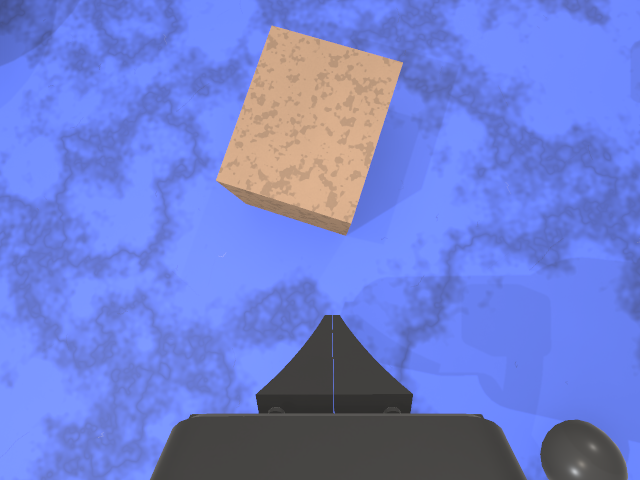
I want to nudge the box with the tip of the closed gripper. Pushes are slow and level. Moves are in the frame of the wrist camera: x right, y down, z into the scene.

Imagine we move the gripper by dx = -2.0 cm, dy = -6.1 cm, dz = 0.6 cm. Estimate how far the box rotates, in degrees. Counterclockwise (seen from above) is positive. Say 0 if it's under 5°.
-10
